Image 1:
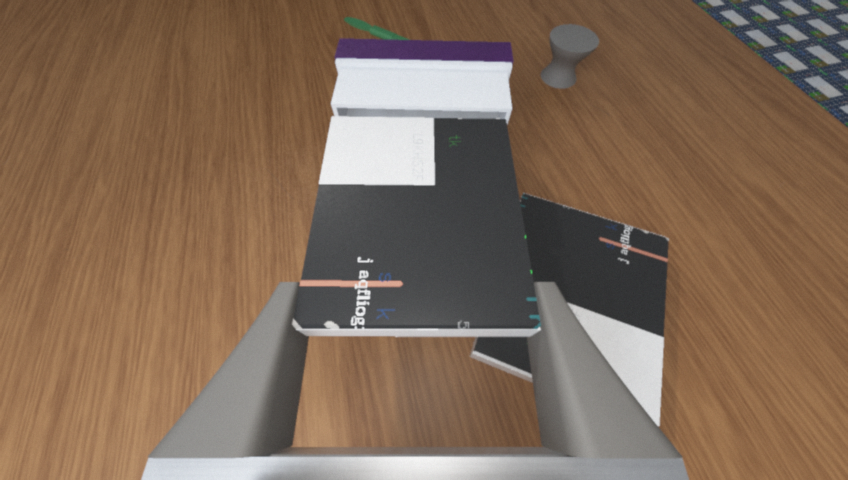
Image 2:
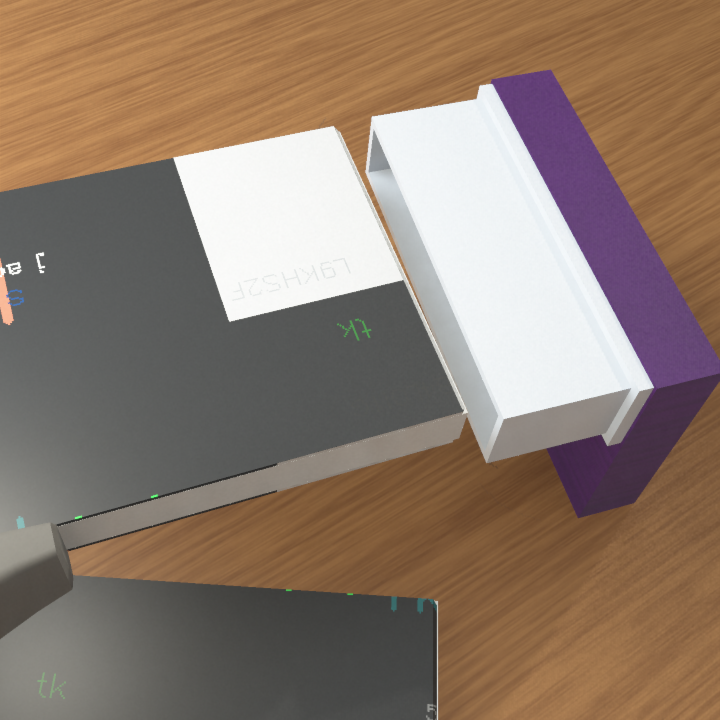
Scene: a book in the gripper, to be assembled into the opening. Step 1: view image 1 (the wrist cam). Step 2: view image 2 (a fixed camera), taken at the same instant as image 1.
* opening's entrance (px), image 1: [421, 122]
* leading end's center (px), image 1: [419, 126]
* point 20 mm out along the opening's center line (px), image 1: [419, 154]
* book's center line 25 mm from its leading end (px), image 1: [418, 170]
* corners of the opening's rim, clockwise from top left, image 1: [336, 107], [506, 111], [500, 135], [343, 131]
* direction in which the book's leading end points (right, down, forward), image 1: [0.00, -0.89, 0.46]
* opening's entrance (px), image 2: [425, 280]
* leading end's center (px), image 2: [394, 273]
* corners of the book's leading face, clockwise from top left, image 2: [338, 130], [466, 410], [457, 436], [336, 162]
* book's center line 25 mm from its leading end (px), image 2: [278, 301]
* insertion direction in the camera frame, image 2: [0.95, -0.21, 0.22]
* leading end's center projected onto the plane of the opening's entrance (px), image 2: [427, 266]
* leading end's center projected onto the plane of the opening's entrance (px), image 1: [419, 115]

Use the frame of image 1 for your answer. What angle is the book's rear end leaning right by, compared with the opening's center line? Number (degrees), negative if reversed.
2

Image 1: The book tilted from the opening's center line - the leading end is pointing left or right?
left

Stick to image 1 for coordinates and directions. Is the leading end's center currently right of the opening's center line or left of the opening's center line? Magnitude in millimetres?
1 mm left

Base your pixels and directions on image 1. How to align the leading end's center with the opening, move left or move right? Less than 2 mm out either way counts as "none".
none

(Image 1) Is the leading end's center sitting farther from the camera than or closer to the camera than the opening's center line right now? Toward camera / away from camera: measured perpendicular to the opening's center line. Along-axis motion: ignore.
closer

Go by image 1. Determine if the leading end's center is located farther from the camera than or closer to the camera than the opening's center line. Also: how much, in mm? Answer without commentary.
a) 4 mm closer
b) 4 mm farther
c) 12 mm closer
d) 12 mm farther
a

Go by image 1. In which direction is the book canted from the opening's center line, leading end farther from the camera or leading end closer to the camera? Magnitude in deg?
0°

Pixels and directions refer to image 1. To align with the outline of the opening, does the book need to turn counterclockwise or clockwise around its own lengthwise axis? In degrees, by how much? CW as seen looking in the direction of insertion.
1° counterclockwise

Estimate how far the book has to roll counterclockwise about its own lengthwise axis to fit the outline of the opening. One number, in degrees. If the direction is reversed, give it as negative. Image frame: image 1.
1

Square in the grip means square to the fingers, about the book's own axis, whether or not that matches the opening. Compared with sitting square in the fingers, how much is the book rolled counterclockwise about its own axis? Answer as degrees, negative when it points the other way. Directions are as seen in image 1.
-1
